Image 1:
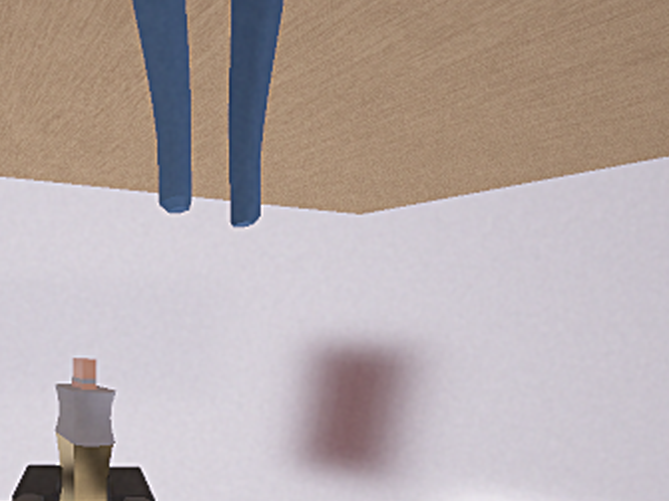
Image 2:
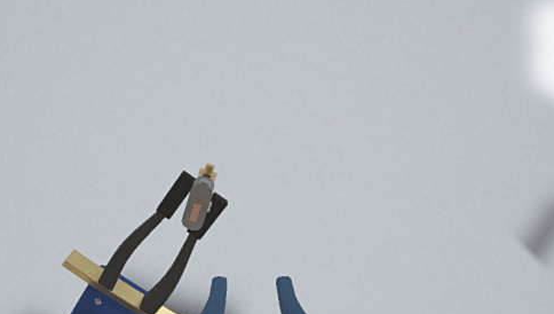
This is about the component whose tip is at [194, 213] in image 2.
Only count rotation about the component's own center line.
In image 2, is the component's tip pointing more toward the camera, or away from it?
toward
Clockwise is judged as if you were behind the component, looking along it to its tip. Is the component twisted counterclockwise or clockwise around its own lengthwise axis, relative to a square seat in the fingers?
clockwise
